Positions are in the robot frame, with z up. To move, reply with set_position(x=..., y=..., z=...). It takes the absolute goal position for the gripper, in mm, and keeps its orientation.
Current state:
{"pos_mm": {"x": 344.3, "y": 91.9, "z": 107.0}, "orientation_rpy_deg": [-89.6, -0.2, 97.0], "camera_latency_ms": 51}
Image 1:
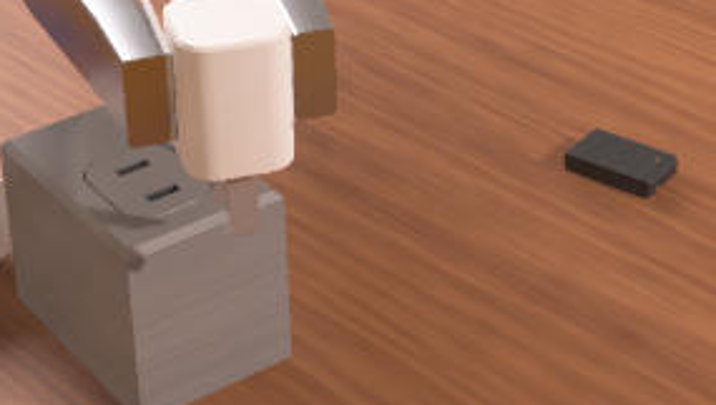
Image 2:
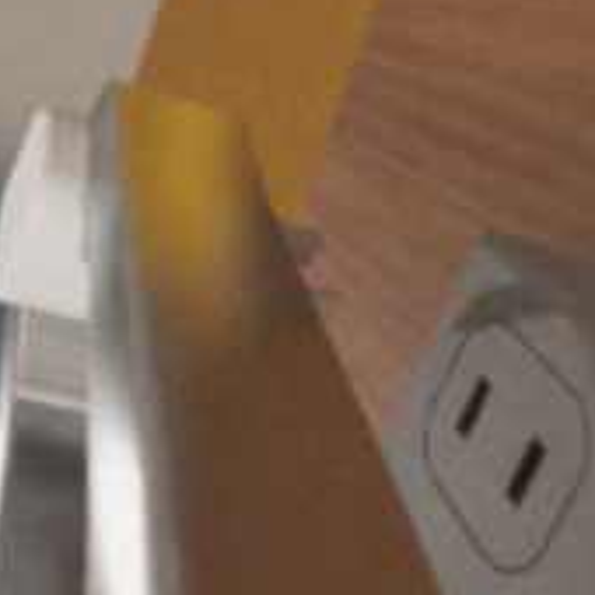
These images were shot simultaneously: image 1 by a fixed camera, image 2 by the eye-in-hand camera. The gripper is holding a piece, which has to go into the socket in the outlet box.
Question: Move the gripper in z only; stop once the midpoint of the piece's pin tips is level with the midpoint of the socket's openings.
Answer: set_position(x=344.3, y=91.9, z=97.4)

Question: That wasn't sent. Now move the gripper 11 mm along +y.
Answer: set_position(x=344.3, y=102.9, z=107.0)
